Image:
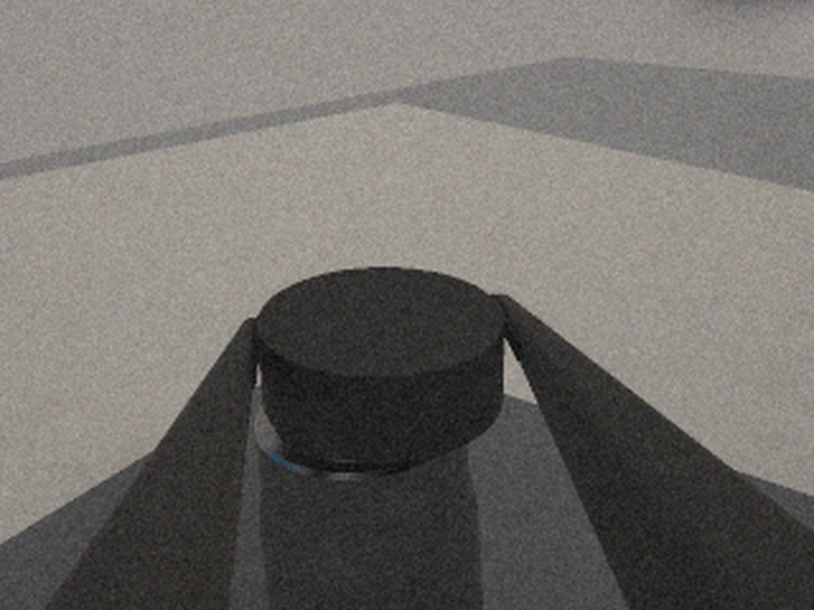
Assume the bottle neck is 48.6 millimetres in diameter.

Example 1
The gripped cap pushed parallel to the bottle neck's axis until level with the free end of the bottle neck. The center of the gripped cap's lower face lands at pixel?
(384, 418)
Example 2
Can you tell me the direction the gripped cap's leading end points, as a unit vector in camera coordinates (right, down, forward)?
[0.03, 0.97, 0.26]
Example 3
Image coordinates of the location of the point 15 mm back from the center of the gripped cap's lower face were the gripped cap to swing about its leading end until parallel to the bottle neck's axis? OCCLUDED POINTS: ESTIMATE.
(376, 329)
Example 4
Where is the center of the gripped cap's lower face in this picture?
(381, 390)
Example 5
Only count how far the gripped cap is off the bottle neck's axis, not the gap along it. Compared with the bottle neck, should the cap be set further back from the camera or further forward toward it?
Further back
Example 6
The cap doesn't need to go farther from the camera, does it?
Yes, it does.
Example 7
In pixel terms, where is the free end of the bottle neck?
(358, 408)
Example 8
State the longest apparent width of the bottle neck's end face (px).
203 px
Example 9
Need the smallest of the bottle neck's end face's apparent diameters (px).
113 px
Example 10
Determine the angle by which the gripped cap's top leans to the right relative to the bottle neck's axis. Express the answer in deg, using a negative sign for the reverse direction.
3
